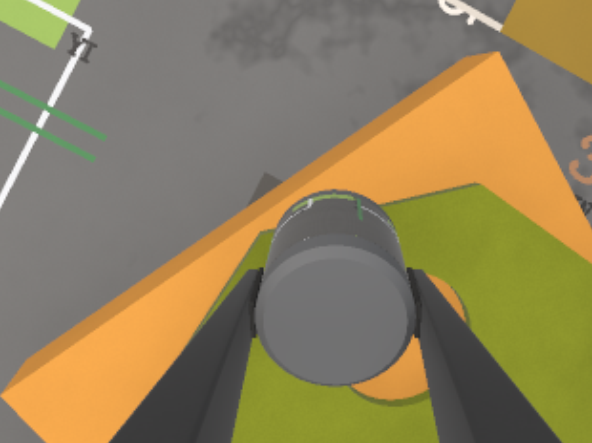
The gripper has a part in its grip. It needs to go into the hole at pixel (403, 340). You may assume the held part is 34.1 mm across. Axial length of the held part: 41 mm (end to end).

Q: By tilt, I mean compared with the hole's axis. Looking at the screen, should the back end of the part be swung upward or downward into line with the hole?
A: upward
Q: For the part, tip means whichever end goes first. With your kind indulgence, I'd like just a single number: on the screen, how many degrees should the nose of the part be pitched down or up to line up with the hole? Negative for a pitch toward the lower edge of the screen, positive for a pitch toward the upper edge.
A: -9°
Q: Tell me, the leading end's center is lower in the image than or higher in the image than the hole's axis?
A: higher
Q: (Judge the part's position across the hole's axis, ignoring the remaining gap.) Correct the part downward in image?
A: Yes
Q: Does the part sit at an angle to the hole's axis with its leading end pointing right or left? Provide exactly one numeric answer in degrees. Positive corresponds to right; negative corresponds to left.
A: 11
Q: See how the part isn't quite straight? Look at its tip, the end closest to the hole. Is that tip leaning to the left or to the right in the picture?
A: Right
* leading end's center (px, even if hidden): (335, 246)
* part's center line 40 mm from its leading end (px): (335, 321)
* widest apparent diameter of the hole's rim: 144 px
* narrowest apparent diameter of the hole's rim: 128 px
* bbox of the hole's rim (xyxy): [333, 271, 470, 406]
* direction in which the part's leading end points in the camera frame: [0.00, -0.37, 0.93]
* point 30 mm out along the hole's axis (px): (438, 385)
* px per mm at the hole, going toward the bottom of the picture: 3.1
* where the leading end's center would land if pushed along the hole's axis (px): (330, 241)
